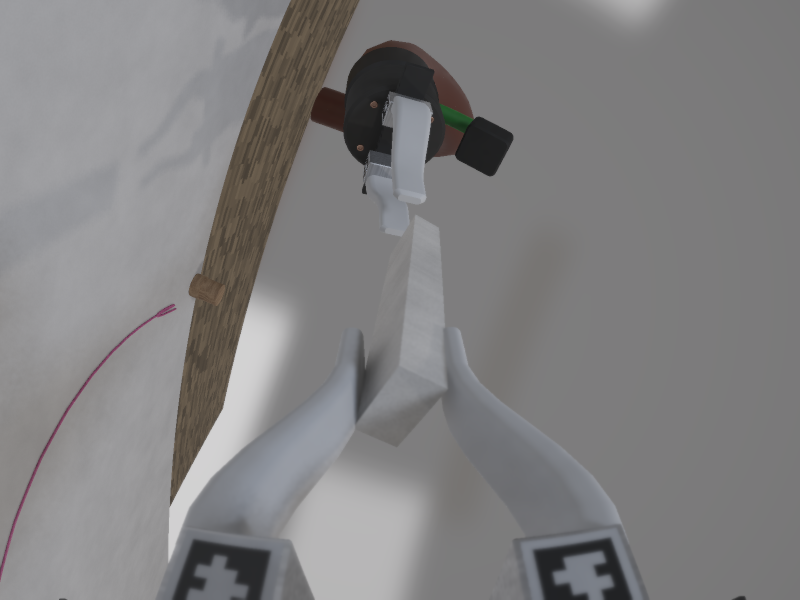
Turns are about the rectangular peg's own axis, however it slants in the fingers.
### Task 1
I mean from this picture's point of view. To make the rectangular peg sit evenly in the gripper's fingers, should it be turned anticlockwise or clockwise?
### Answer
Anticlockwise
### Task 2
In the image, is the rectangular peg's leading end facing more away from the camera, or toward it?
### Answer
Away
